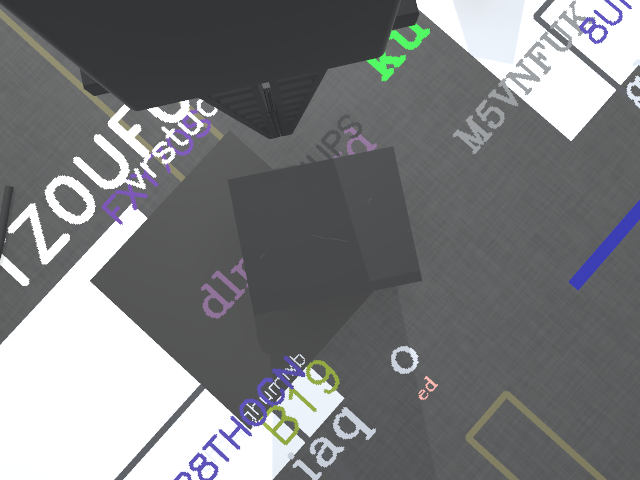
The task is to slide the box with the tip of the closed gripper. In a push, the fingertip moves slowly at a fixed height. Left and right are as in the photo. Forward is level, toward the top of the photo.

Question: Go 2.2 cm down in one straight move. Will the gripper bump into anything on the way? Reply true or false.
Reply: true
